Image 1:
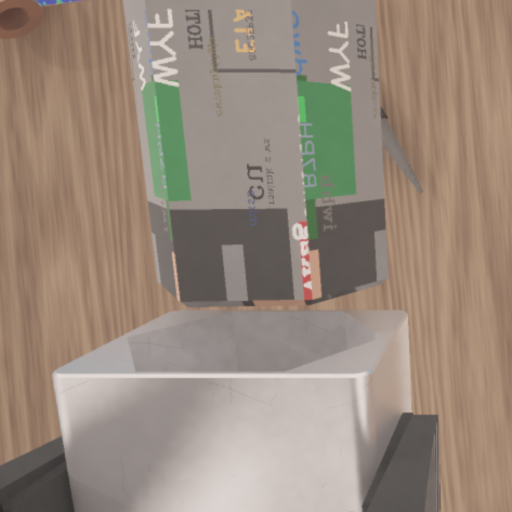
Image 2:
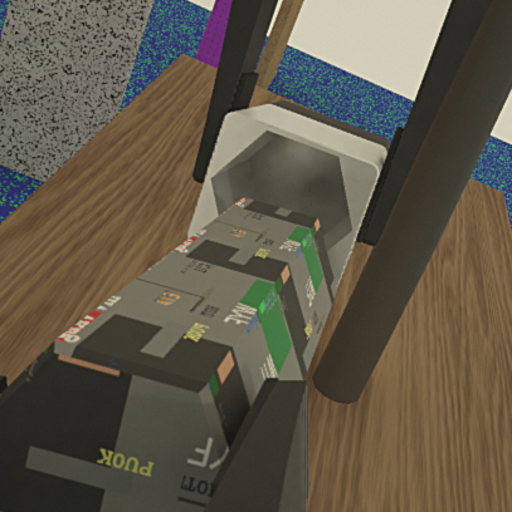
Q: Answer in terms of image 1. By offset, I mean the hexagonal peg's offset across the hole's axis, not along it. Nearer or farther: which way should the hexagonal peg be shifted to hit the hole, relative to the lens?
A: Nearer

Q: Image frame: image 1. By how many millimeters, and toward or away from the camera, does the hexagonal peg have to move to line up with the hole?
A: 17 mm toward the camera.

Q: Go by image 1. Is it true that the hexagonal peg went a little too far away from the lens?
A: Yes

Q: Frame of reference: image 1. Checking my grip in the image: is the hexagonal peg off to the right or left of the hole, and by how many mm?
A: Right, 4 mm
